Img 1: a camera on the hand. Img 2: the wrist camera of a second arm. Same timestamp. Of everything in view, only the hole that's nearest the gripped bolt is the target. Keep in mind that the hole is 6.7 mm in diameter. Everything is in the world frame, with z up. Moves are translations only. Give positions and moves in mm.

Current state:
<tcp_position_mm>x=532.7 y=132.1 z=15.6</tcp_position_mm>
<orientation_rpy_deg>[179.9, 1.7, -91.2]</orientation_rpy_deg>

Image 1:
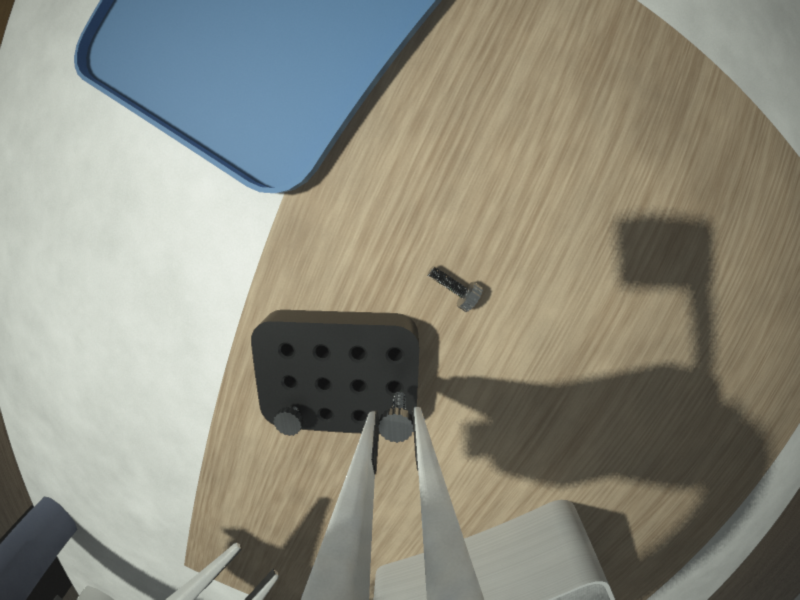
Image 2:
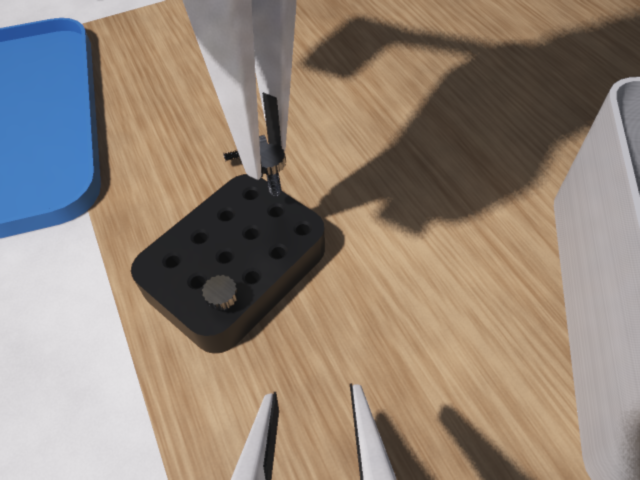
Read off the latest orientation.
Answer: [179.9, 1.7, -91.2]
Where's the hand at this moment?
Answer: x=532.7 y=132.1 z=15.6
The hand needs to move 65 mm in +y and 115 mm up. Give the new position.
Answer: x=532.7 y=197.1 z=130.6
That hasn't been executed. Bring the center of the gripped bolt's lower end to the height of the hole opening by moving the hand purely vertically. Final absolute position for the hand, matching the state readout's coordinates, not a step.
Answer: x=532.7 y=132.1 z=4.8
